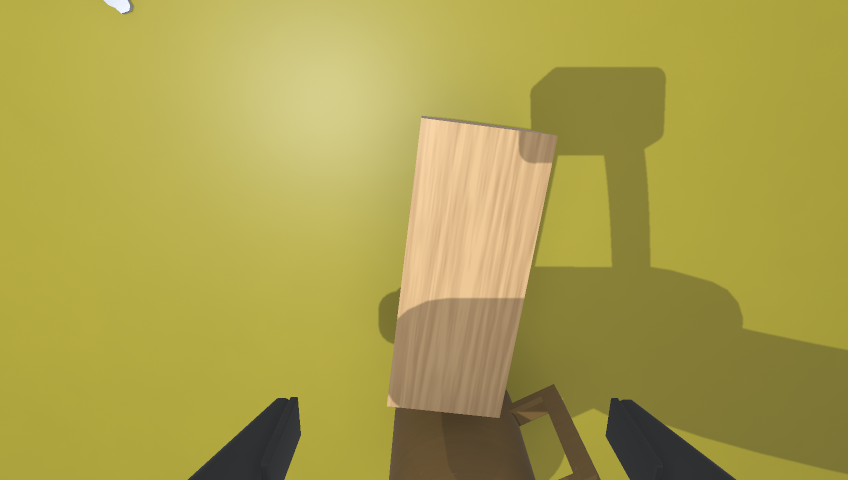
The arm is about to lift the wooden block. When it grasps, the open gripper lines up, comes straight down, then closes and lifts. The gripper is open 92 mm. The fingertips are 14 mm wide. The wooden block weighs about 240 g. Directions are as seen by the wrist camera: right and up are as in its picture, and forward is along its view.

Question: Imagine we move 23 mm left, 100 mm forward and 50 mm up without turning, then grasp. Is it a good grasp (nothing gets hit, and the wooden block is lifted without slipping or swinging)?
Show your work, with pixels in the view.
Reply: Open fingertips: (309, 243) and (484, 244)
Their height above the table: 10 mm
Way in: a finger hits the wooden block at (502, 263).
Answer: No

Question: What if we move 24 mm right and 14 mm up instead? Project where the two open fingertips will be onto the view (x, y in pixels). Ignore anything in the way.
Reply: (379, 367) and (686, 368)

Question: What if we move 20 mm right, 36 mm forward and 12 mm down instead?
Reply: (379, 409) and (620, 410)

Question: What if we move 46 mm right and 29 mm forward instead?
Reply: (448, 384) and (701, 385)
